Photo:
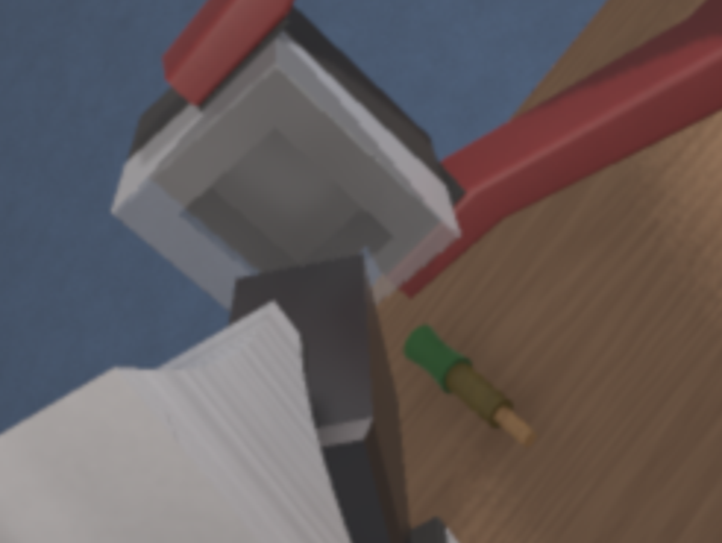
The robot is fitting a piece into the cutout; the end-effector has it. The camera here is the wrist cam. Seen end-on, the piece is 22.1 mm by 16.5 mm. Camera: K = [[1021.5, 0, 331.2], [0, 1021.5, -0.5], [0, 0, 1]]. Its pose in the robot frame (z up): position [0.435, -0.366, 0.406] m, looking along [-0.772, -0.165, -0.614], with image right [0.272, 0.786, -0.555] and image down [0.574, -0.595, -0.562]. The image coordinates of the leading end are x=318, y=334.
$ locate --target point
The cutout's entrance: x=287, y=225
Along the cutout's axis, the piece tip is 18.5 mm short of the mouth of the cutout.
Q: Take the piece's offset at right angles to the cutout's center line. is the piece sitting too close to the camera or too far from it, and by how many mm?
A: too far from the camera, 5.0 mm
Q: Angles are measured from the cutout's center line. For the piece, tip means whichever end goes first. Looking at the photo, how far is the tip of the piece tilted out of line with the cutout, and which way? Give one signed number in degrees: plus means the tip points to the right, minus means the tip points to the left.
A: 3°
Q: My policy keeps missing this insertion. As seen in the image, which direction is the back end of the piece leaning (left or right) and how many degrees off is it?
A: Left, 3 degrees
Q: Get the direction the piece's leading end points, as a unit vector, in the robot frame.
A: [-0.90, 0.00, -0.44]
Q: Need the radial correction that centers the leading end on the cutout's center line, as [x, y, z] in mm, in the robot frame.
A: [-2.3, 0.1, 5.8]
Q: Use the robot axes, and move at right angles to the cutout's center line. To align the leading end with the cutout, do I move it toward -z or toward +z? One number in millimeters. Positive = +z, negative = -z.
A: +5.8
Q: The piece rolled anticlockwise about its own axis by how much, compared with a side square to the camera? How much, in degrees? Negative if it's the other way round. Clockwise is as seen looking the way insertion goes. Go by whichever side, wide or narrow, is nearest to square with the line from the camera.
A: +14
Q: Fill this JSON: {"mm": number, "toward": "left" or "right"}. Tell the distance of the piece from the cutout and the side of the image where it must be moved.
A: {"mm": 3.7, "toward": "left"}
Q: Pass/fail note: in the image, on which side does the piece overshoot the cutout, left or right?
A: Right
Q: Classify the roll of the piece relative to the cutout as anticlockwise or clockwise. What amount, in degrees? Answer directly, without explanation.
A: clockwise, 31°
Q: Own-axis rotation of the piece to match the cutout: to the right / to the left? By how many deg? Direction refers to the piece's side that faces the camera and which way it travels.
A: left, 31°
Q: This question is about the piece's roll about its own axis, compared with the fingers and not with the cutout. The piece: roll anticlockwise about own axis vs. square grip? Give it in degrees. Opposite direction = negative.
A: -21
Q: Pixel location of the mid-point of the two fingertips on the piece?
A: x=308, y=466
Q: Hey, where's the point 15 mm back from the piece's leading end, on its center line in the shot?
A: x=317, y=410
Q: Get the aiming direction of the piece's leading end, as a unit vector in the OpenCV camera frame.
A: [0.00, -0.27, 0.96]
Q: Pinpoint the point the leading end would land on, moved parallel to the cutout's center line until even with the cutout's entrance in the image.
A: x=314, y=254
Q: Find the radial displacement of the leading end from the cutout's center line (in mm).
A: 6.3 mm
